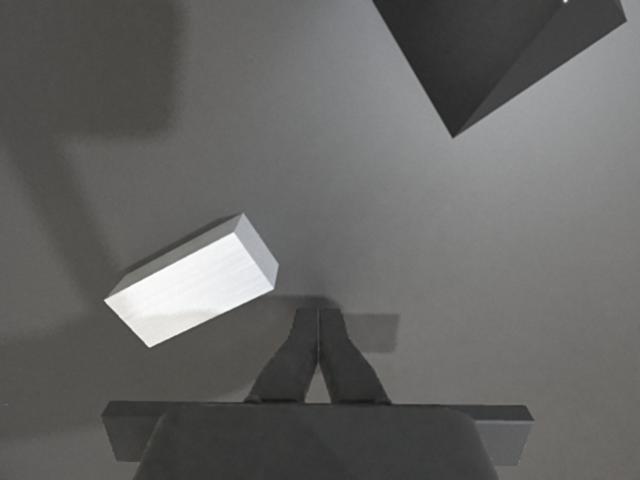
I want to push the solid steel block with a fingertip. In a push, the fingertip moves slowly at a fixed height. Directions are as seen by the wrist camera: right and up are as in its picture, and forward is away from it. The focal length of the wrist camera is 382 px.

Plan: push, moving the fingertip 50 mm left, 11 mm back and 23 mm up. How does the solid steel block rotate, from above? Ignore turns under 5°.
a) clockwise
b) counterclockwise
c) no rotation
b
